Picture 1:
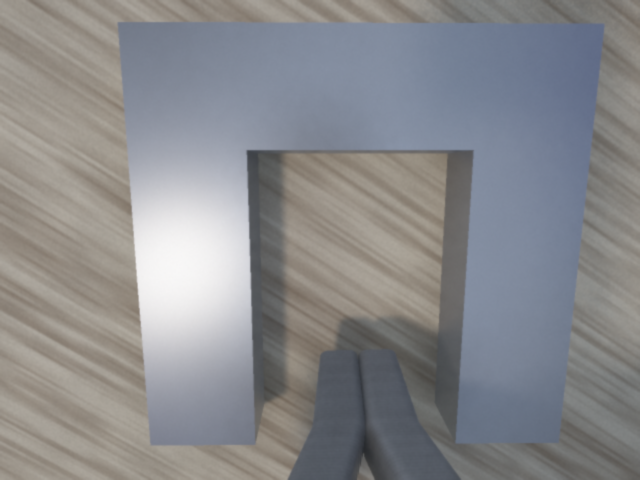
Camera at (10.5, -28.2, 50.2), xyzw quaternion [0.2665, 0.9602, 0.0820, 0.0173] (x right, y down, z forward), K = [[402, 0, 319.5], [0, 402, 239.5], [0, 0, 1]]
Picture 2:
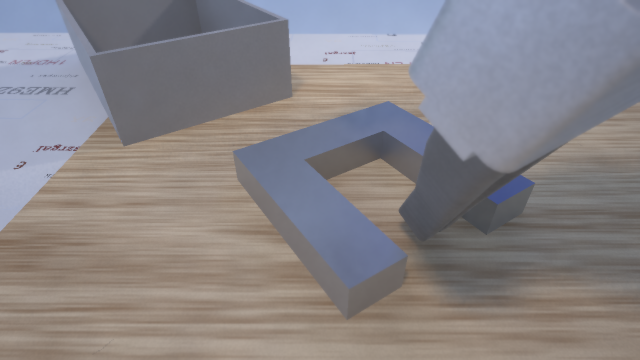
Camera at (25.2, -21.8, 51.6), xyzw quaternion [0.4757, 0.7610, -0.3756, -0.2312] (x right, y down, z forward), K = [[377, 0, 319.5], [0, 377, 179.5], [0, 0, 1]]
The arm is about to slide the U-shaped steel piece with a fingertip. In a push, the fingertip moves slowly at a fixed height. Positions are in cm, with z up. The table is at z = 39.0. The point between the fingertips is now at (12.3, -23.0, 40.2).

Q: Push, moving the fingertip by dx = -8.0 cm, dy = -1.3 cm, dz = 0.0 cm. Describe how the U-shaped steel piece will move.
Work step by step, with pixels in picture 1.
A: The push goes from (356, 372) to (608, 175).
In picture 1, it goes mostly right.
The center of mass is at (355, 216).
The push's line passes below the center of mass.
Pushing right, below the center of mass, turns it counterclockwise.
Answer: It slides, and turns counterclockwise by about 40° (seen from above).
